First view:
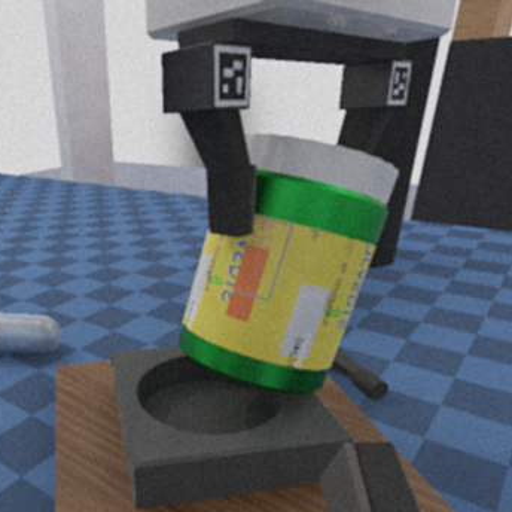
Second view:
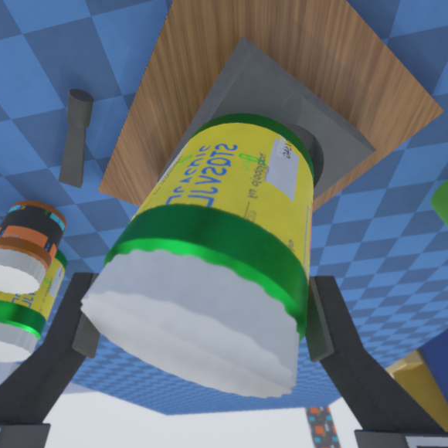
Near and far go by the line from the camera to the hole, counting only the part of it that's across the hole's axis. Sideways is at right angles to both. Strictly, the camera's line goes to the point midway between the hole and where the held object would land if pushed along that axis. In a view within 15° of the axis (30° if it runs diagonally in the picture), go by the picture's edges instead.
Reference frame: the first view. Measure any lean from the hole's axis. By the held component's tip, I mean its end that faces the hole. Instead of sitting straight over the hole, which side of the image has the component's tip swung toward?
Left

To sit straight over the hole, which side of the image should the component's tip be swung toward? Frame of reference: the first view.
Right

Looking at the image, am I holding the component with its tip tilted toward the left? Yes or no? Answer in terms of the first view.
Yes

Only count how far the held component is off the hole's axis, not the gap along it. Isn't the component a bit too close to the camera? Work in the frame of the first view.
No

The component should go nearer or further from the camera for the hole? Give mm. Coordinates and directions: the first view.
Nearer, 4.0 mm.

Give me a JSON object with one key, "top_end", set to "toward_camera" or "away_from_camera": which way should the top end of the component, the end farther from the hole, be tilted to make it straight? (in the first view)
{"top_end": "toward_camera"}

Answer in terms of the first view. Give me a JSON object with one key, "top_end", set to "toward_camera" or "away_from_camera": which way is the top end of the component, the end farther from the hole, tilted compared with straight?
{"top_end": "away_from_camera"}

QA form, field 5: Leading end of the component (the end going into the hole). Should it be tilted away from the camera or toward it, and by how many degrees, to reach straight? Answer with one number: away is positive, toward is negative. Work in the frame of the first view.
15°

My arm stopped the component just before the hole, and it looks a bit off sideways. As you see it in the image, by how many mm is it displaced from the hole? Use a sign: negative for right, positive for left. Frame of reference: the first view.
-16.3 mm

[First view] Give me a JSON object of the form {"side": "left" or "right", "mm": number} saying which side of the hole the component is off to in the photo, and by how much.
{"side": "right", "mm": 16.3}
